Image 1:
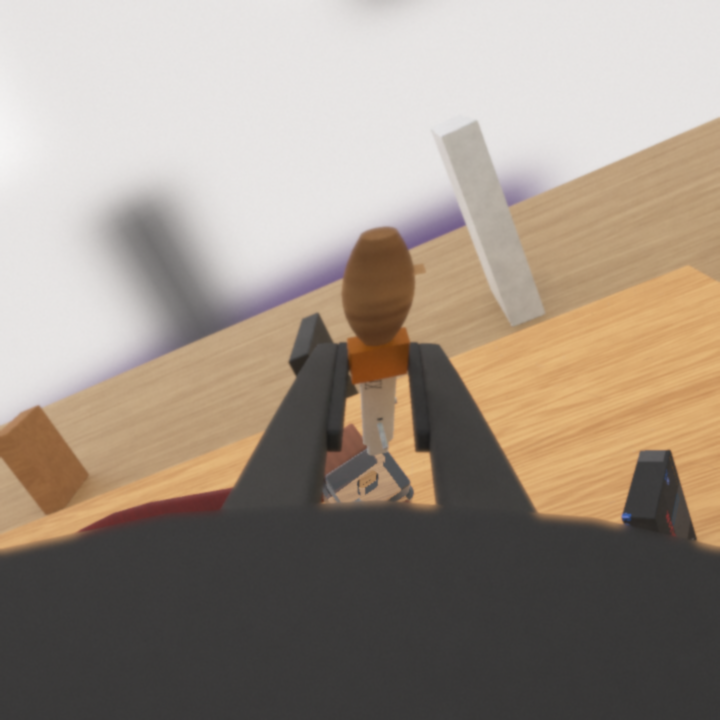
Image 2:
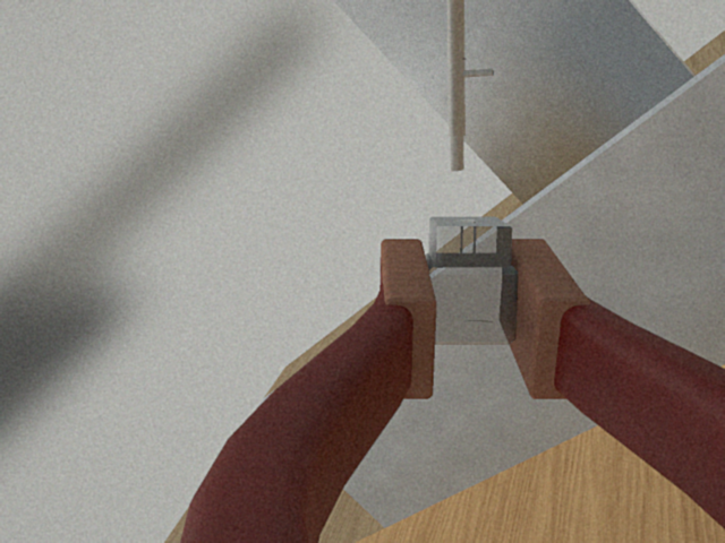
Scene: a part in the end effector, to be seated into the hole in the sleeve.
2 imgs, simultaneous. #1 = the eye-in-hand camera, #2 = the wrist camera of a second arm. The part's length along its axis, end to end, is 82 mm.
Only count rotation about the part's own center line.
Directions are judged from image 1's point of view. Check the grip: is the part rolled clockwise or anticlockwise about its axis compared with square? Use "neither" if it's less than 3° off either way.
anticlockwise
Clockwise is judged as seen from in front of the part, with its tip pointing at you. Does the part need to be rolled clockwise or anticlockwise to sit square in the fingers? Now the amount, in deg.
anticlockwise, 13°
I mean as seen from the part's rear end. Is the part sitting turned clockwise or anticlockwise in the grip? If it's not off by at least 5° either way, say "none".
anticlockwise
